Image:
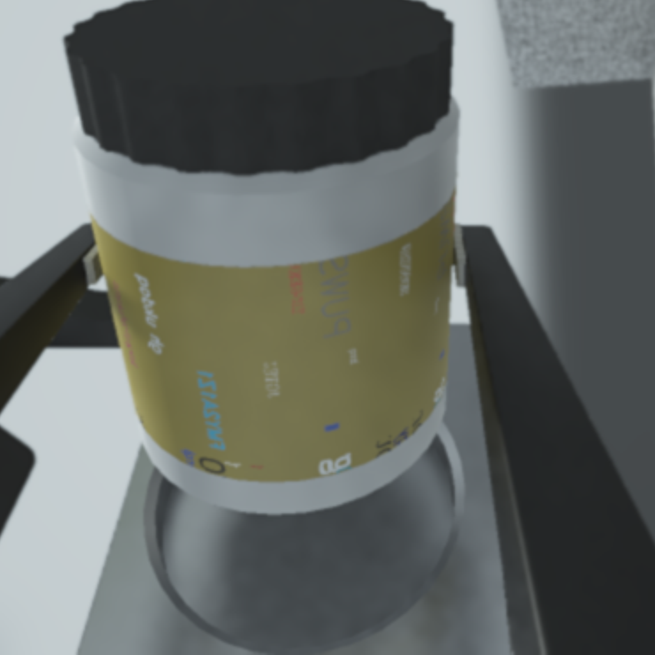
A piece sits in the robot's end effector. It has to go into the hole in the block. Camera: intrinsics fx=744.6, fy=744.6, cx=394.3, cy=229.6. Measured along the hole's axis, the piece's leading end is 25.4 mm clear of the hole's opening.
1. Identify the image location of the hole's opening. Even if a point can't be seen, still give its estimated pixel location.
(306, 483)
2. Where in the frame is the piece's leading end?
(296, 396)
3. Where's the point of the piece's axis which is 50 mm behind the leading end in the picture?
(278, 180)
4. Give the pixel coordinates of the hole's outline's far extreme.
(289, 367)
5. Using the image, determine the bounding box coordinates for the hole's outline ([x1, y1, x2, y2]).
[154, 365, 454, 642]
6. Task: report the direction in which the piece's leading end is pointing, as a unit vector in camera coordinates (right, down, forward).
[0.00, 0.86, 0.50]
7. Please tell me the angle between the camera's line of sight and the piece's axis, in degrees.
48 degrees
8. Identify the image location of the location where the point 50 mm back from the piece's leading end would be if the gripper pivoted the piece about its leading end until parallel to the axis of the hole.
(269, 211)
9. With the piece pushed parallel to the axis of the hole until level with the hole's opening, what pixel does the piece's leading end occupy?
(306, 463)
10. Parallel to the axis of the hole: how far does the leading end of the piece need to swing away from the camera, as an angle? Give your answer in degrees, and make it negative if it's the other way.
+11
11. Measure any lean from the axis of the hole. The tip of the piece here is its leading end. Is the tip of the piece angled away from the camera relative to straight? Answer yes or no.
no
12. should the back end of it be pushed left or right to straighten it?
left
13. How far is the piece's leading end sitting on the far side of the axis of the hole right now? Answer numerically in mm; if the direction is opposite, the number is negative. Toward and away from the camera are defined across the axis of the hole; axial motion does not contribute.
+5
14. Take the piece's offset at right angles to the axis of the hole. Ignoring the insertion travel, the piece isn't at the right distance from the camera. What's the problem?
It's too far from the camera.
